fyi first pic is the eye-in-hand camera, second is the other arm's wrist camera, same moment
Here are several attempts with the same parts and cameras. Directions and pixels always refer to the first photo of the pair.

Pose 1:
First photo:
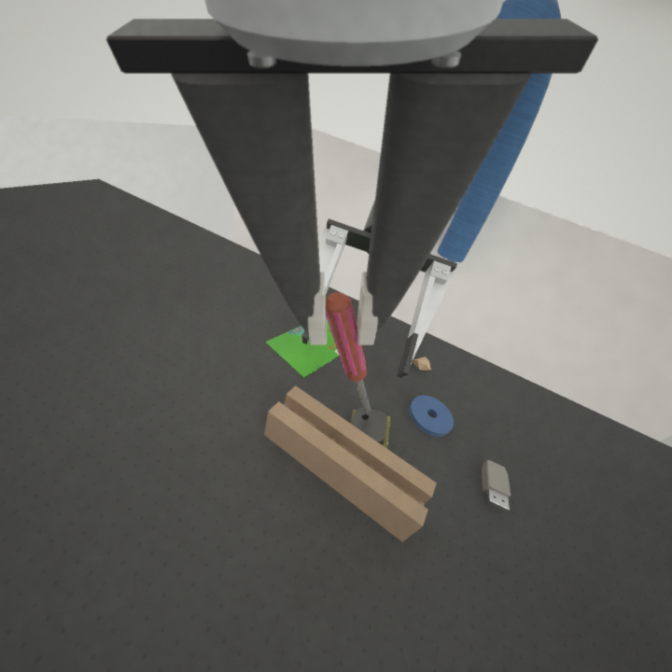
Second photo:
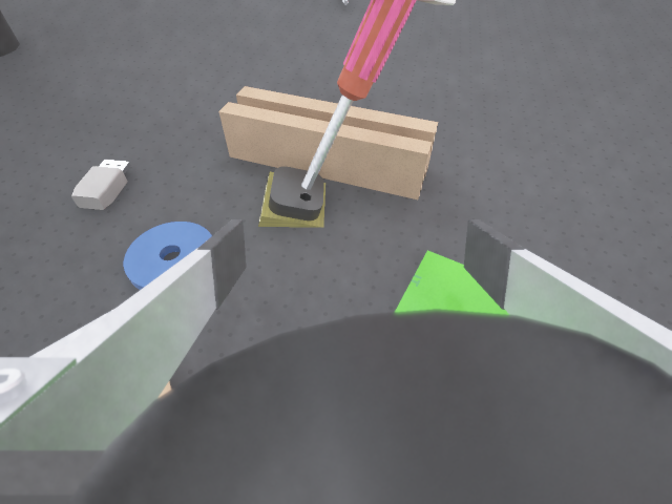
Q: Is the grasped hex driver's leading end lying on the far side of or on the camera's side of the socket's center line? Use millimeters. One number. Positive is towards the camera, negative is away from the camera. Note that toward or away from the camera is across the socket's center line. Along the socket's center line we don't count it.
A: -0.9
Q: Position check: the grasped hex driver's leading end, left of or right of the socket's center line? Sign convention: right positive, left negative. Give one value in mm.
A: 1.2
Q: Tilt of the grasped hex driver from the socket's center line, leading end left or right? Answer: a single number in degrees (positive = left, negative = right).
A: -11
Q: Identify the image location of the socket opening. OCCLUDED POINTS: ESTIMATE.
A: (365, 416)

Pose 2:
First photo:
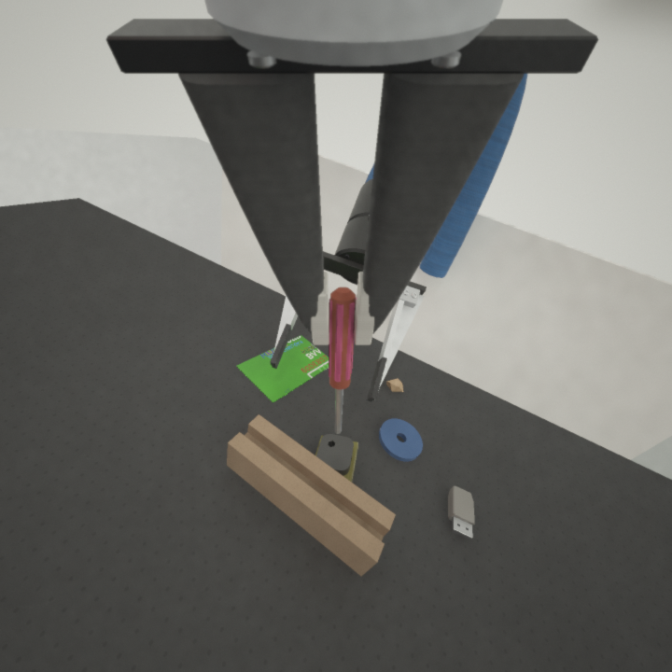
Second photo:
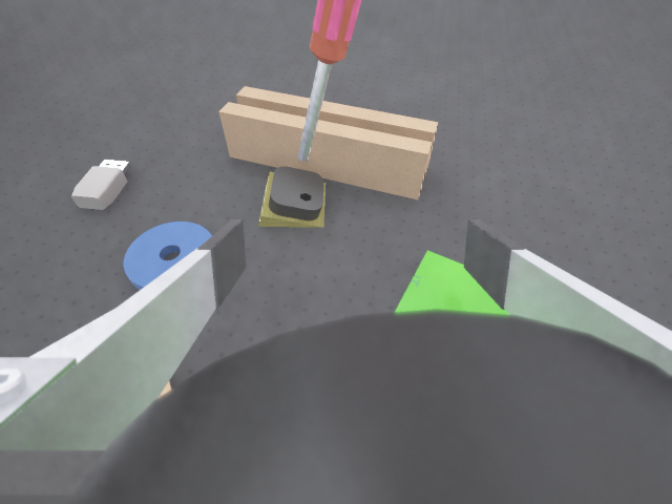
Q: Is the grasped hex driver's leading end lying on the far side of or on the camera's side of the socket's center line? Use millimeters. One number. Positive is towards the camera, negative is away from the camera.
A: 3.6
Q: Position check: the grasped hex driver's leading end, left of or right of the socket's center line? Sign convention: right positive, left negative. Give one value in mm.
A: 4.7
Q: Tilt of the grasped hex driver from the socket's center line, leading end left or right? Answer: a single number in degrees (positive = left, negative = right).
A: 0
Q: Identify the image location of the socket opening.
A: (331, 443)

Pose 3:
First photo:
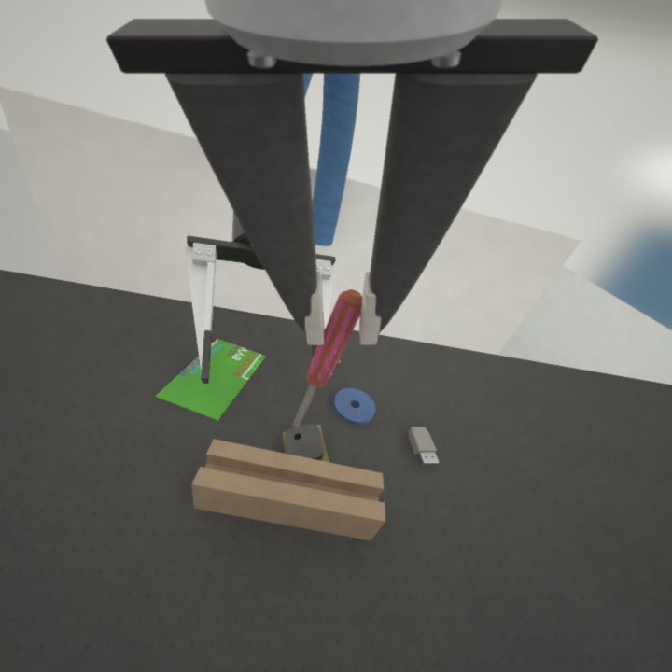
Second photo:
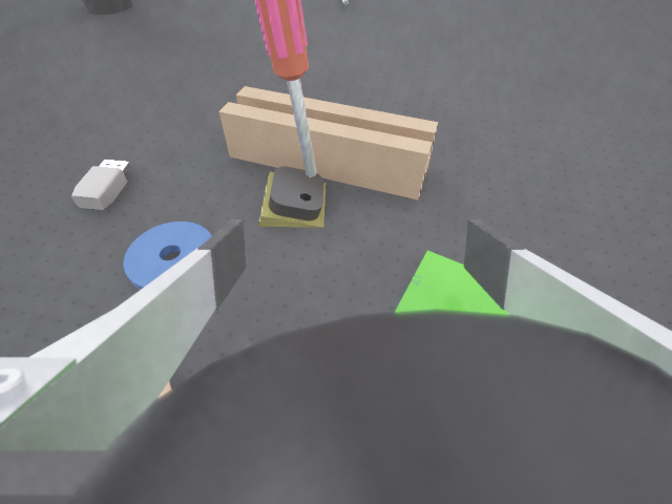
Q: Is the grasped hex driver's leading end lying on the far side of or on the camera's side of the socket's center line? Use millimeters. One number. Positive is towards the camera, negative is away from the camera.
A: 0.1
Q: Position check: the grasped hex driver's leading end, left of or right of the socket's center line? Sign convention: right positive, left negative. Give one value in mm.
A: 0.0
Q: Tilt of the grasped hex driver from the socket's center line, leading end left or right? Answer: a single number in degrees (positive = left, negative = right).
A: 20
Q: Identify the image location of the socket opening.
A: (297, 436)

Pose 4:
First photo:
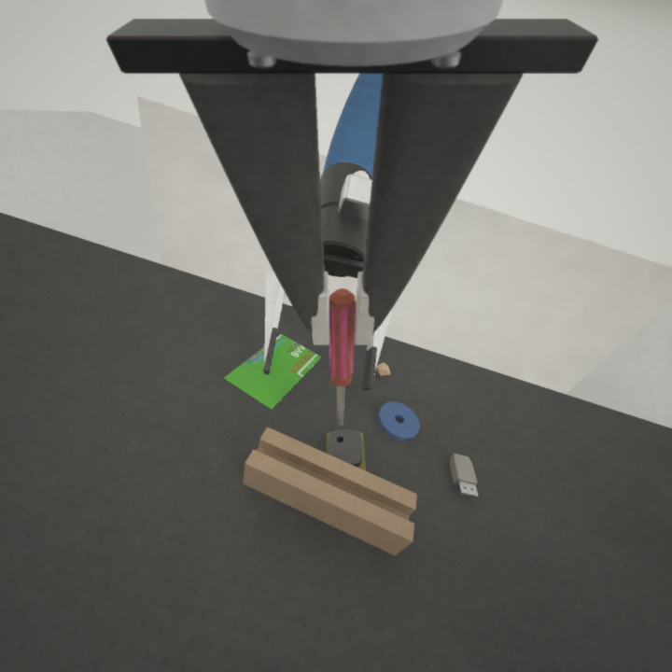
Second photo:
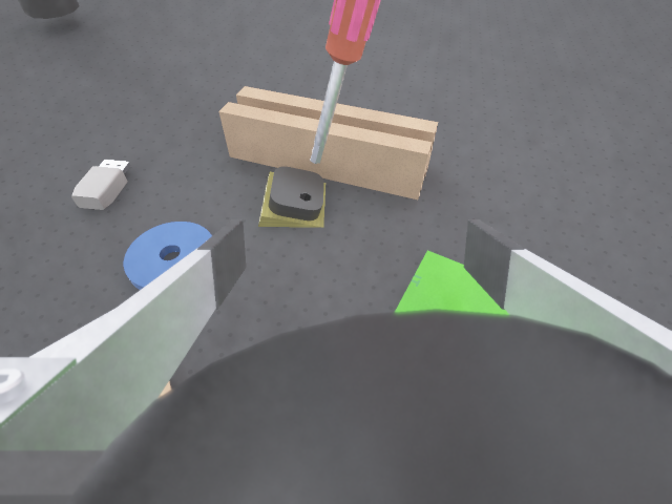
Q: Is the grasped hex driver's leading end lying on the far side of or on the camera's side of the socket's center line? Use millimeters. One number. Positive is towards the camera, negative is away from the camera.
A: 0.0
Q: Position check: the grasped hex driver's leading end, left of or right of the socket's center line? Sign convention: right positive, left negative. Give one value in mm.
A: 0.0
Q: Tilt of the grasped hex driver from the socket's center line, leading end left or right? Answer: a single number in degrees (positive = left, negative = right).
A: 0
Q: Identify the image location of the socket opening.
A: (340, 439)
